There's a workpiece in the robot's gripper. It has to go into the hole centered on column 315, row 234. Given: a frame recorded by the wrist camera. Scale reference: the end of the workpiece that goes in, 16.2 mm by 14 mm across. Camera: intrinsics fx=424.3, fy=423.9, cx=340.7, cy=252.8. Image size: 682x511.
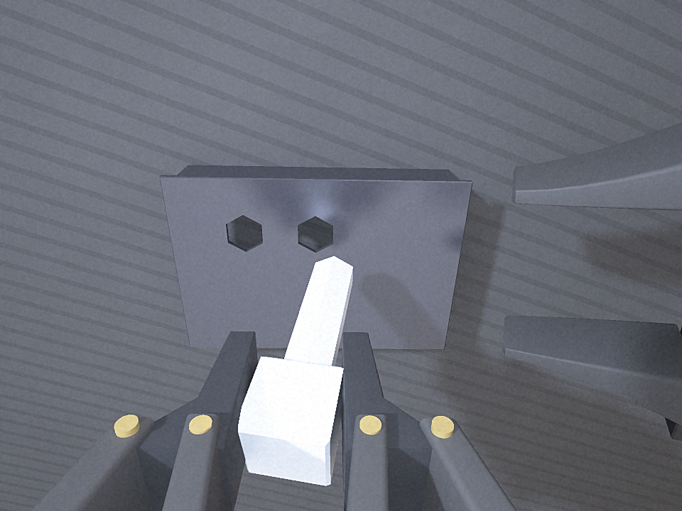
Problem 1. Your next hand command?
Tilt the workpiece's rear end 9 degrees right and 12 degrees to the near side, pivoting on its tip. Move the workpiece 7.9 mm left and 6.4 mm to the near side. Then slide it straight in.
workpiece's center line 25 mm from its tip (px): x=321, y=322
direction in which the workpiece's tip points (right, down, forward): [0.16, -0.62, 0.77]
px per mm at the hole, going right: 2.5
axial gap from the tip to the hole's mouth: 19.5 mm
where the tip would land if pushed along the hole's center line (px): x=334, y=249
